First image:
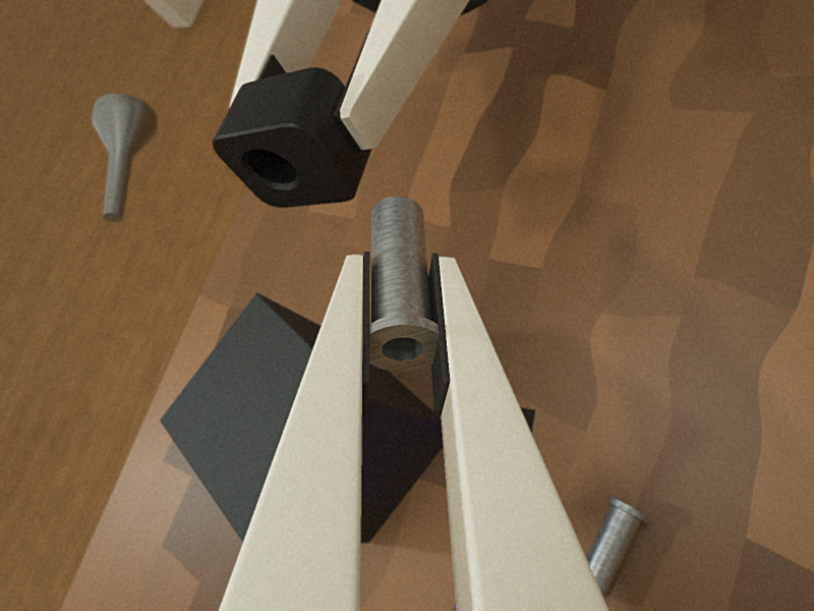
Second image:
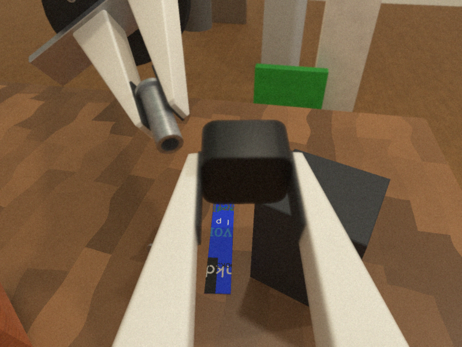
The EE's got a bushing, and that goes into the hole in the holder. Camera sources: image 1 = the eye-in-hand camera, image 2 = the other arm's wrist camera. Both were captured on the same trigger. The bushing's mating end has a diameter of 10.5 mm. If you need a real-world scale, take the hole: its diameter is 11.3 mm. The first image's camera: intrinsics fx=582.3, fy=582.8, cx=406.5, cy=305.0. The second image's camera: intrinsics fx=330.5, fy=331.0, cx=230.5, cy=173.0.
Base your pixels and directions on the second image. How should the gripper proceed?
Swing the bushing's tail end 19° to the right and 2° away from the viewer, pivoting on its tip. Move the bushing 29.8 mm to the right and 10.3 mm toward the viewer. Then guide it straight in.
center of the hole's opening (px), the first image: [270, 170]
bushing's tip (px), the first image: [397, 215]
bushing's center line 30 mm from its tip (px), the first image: [402, 339]
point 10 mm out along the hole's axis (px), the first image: [254, 206]
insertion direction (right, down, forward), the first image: [0.24, -0.87, 0.44]
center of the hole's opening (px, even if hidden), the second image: [252, 143]
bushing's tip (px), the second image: [170, 144]
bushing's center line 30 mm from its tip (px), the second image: [152, 94]
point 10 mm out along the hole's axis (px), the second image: [250, 123]
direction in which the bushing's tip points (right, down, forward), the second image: [0.35, 0.76, -0.54]
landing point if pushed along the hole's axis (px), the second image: [168, 161]
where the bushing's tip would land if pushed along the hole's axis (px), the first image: [407, 183]
